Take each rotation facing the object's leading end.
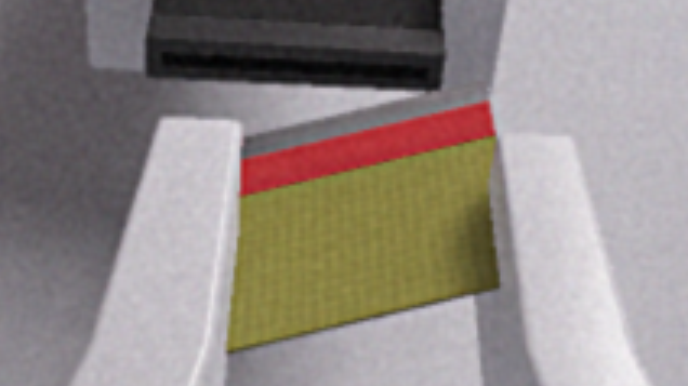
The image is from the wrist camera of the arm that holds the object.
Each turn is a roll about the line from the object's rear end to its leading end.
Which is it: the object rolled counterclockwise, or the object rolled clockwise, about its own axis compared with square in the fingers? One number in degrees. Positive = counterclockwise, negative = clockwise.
-19
